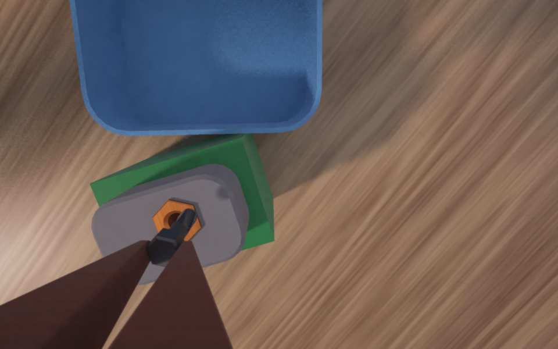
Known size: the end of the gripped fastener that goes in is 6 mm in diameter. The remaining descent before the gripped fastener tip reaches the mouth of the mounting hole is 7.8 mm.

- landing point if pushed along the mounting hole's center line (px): (194, 209)
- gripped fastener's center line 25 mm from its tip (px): (165, 248)
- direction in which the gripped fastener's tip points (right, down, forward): [0.03, -0.27, 0.96]

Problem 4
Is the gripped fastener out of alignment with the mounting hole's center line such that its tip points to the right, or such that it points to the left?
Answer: right
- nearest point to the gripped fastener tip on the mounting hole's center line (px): (170, 230)
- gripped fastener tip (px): (189, 215)
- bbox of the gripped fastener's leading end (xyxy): [181, 208, 197, 222]

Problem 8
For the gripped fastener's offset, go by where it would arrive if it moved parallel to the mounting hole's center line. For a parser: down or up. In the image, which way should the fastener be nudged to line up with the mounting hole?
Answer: down

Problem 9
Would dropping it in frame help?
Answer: Yes
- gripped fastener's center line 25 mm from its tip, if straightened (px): (169, 243)
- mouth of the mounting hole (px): (176, 223)
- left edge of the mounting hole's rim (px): (166, 223)

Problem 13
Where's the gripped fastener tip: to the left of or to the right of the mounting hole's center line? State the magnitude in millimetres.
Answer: right, 7 mm
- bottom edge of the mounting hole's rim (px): (177, 232)

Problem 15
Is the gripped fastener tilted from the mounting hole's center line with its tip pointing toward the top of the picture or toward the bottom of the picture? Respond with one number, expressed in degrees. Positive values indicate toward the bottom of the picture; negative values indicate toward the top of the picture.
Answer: -4
